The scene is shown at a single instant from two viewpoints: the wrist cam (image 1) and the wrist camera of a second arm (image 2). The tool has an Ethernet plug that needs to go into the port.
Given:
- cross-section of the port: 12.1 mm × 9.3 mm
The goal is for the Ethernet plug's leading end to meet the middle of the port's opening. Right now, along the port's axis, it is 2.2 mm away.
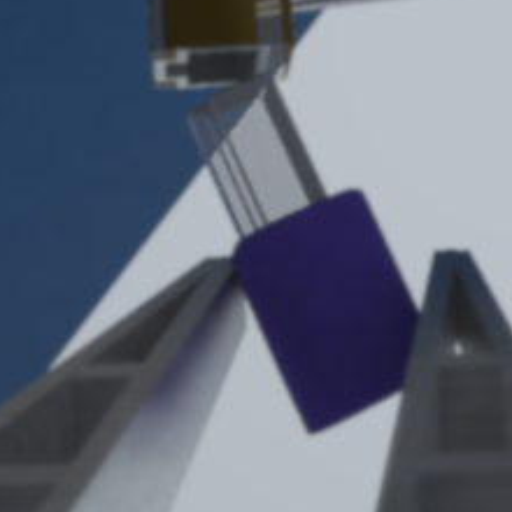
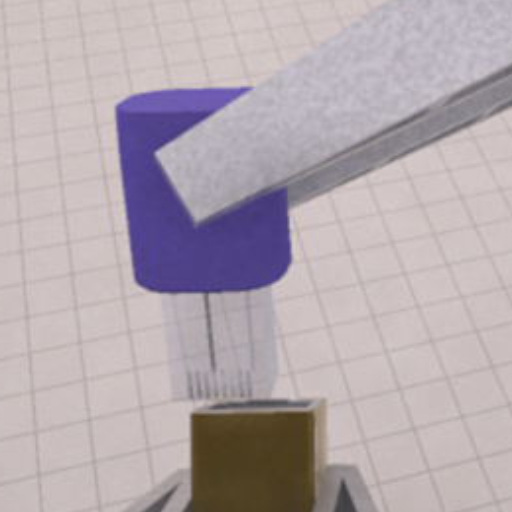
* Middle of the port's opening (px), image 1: (222, 67)
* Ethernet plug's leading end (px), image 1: (236, 95)
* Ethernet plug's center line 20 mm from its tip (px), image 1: (313, 264)
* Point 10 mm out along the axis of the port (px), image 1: (228, 160)
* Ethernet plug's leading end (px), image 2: (226, 389)
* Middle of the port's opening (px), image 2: (261, 405)
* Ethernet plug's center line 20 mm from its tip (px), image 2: (211, 232)
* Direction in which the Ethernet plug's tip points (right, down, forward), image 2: [0.03, 0.95, 0.30]
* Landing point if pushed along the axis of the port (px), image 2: (227, 407)
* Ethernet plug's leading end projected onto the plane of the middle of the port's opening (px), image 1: (235, 76)
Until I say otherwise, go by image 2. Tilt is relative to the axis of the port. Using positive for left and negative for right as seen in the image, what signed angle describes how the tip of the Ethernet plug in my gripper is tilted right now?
-4°
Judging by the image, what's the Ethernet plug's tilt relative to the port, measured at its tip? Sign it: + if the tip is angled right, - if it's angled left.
4°
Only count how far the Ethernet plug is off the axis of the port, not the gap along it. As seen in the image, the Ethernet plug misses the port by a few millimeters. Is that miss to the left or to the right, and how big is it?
To the left, 4.1 mm
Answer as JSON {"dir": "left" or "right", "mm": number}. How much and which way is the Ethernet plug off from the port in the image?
{"dir": "left", "mm": 4.1}
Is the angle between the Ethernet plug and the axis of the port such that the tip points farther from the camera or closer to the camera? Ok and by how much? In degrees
19° farther
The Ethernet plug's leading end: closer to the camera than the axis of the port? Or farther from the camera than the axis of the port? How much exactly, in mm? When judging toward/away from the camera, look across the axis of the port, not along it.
0.7 mm closer
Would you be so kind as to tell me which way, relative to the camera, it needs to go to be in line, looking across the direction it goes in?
Away from the camera
